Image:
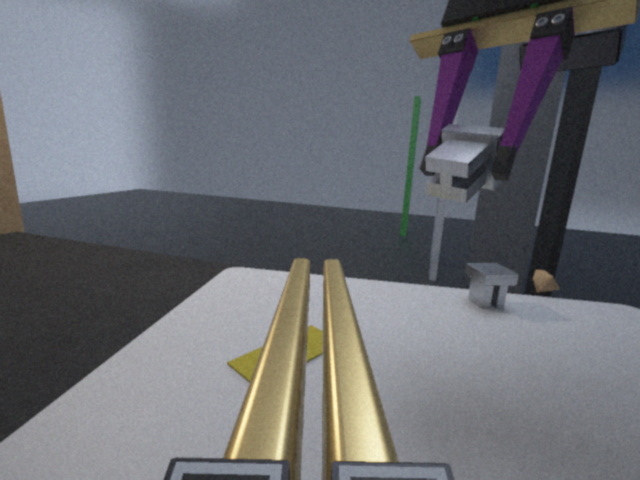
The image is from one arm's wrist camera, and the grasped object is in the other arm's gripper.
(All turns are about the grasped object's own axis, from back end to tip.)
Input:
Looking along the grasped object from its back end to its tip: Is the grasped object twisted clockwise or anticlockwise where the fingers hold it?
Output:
anticlockwise
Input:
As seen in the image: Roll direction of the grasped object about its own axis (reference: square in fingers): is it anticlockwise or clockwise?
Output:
clockwise
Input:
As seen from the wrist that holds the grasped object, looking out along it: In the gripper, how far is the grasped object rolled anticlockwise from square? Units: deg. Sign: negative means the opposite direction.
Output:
5
